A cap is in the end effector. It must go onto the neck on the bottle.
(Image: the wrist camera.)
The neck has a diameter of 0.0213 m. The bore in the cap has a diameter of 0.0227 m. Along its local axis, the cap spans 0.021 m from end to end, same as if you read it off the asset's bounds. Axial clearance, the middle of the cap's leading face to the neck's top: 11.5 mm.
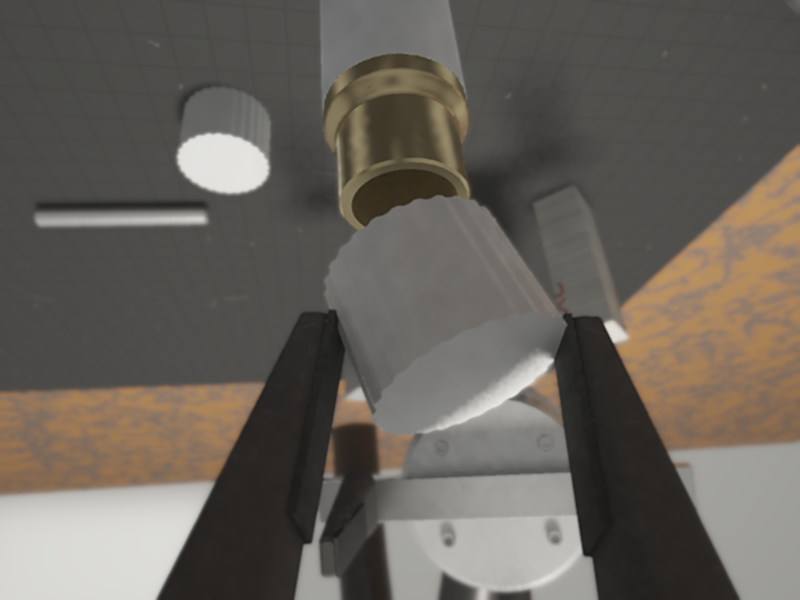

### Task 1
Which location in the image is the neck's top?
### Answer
(405, 205)

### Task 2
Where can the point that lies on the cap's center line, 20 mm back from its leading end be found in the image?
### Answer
(470, 375)

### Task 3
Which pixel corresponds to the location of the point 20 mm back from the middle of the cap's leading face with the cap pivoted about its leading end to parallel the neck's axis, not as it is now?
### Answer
(427, 393)

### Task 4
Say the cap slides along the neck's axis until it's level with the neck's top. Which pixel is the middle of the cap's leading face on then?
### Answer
(406, 206)

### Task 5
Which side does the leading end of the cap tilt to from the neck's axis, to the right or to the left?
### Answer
left

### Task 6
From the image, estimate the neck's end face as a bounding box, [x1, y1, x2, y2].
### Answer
[342, 162, 466, 240]

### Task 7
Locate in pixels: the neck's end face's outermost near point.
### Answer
(400, 162)

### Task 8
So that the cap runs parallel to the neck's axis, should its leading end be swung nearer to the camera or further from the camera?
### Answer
nearer

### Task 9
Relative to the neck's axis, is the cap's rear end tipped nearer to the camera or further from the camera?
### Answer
nearer

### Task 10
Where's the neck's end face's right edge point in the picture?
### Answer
(467, 198)

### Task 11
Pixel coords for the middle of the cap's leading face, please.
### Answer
(413, 267)

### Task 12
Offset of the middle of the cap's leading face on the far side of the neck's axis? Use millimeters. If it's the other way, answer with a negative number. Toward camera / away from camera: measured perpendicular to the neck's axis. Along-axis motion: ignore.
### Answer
0.5

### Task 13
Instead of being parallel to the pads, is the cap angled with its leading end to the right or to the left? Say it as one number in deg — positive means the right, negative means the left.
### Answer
-25.3

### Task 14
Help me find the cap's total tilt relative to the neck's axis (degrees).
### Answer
18.8°
